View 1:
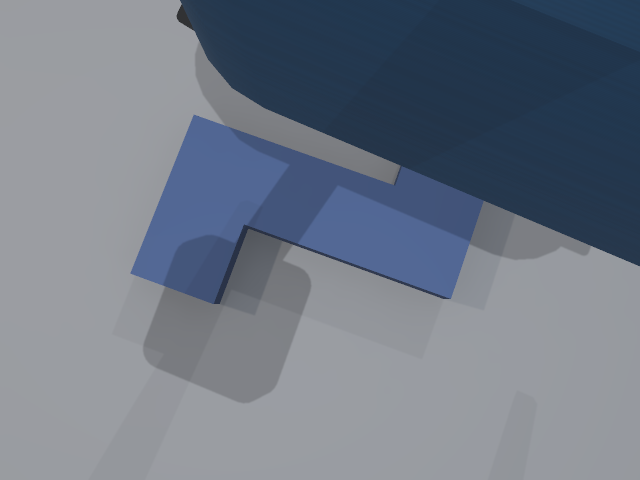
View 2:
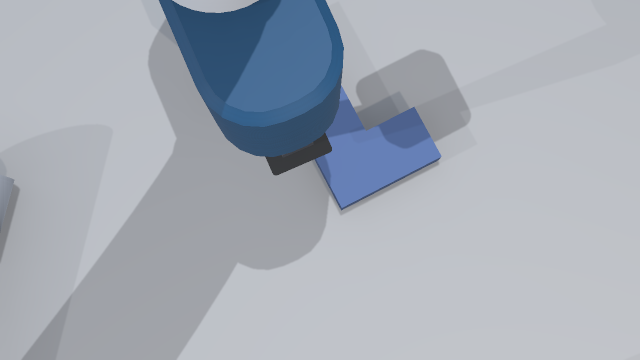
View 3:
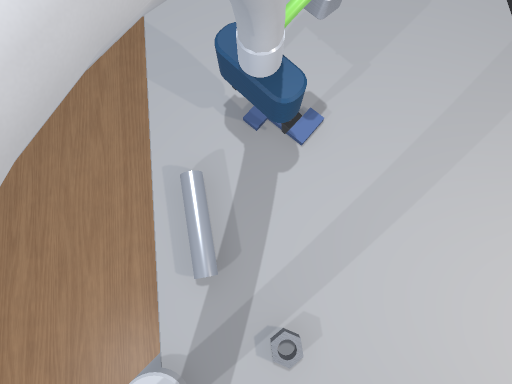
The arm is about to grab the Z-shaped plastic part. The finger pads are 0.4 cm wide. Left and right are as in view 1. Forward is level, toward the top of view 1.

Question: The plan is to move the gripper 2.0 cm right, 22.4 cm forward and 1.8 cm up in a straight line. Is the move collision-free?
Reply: Yes.
